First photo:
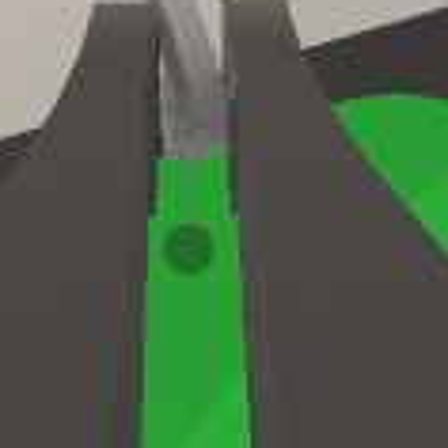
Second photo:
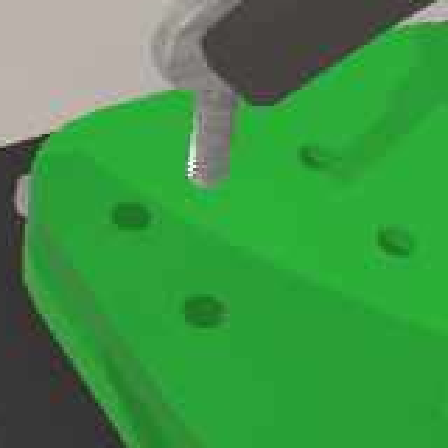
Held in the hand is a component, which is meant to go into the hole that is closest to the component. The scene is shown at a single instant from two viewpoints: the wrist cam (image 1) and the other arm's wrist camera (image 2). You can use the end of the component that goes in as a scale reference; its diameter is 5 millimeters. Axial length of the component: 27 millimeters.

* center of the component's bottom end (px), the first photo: [187, 142]
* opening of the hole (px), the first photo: [189, 249]
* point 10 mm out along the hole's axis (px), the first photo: [188, 217]
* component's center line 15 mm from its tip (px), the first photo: [185, 80]
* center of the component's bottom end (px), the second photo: [205, 173]
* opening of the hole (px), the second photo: [203, 311]
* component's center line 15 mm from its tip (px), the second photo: [222, 75]
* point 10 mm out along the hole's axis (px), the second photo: [213, 255]
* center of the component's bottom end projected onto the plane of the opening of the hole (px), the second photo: [182, 313]
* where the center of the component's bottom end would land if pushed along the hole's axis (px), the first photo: [188, 224]
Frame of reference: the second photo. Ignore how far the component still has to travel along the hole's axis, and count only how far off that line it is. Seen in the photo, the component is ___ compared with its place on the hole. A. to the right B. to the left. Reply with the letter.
B
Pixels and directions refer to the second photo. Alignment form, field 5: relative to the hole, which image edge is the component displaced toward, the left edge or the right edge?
Left edge
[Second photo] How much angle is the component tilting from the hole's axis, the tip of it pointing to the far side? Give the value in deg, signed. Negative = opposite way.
0
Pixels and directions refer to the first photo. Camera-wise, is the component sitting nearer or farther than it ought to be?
farther
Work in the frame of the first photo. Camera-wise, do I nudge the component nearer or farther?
nearer
